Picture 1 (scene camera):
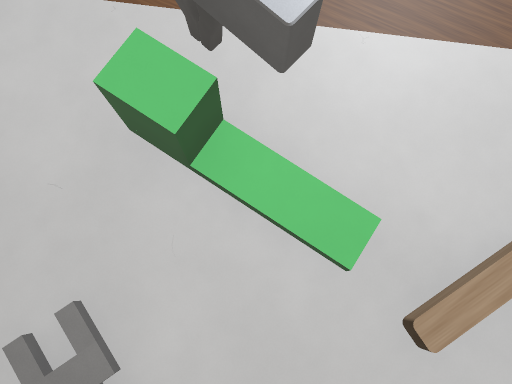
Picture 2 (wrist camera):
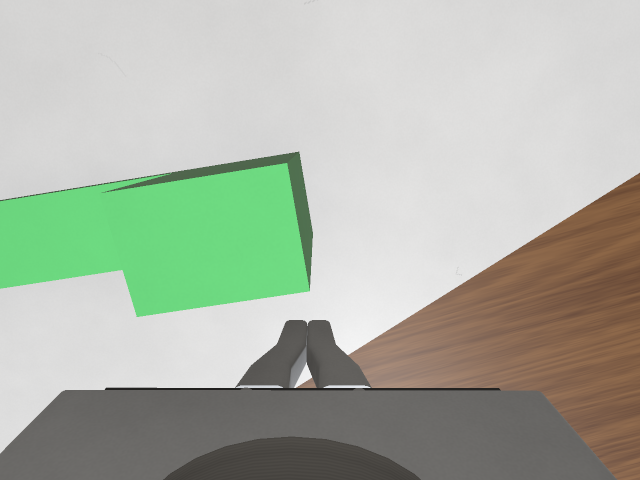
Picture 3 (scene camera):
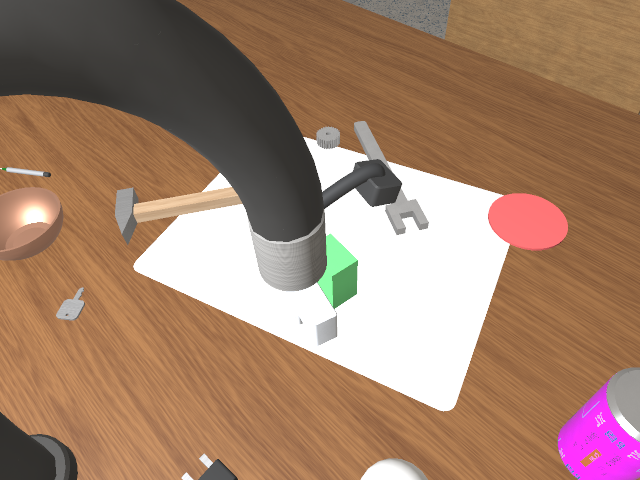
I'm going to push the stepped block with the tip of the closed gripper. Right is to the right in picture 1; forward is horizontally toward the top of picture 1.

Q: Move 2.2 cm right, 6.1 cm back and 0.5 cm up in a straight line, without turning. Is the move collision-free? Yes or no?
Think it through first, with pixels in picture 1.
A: Path of the gripper's tip: [206, 36] to [239, 120]
Height above the table: 1.4 cm to 2.0 cm
After 5.8 cm, a finger hits the stepped block at [209, 73].
Answer: No
